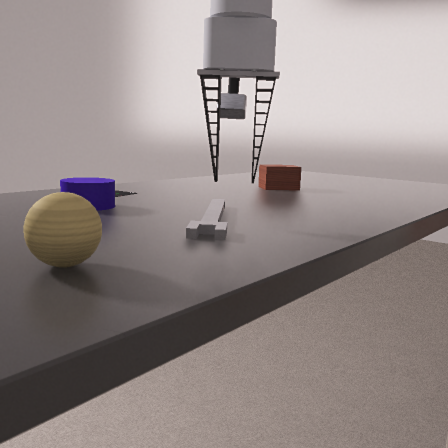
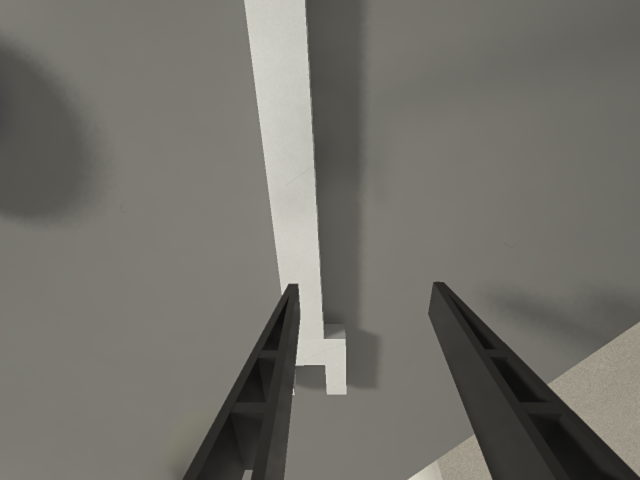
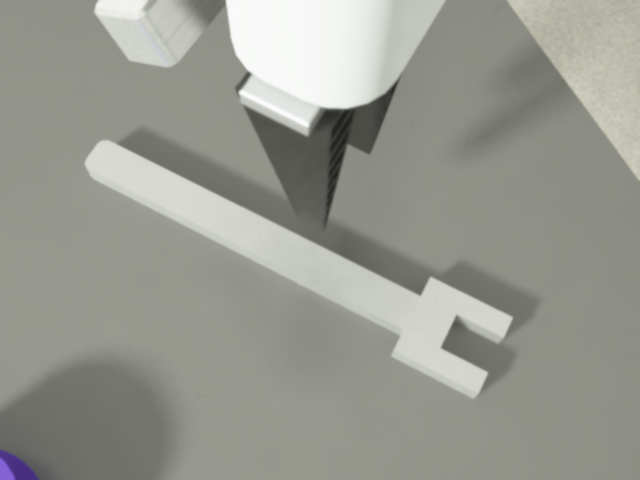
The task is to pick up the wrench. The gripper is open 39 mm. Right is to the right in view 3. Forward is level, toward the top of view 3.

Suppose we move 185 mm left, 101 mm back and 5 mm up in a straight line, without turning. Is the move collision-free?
Yes
